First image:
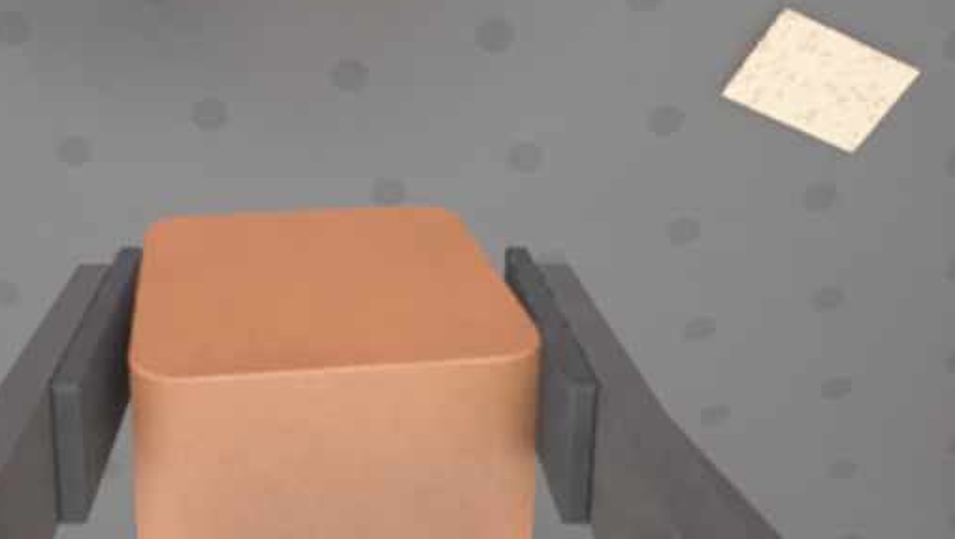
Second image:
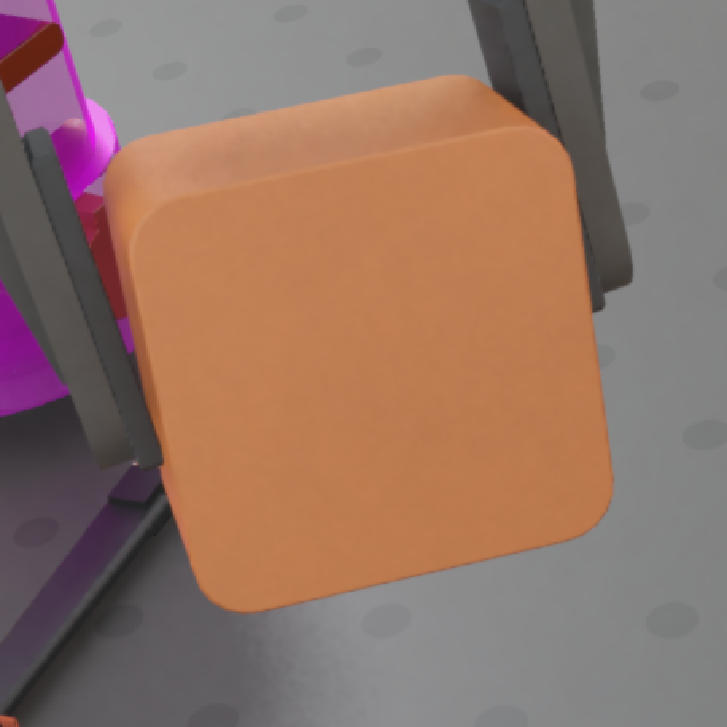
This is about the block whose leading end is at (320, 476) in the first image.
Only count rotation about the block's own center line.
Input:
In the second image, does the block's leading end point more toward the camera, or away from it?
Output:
toward
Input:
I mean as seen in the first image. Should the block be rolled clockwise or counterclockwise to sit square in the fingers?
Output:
clockwise
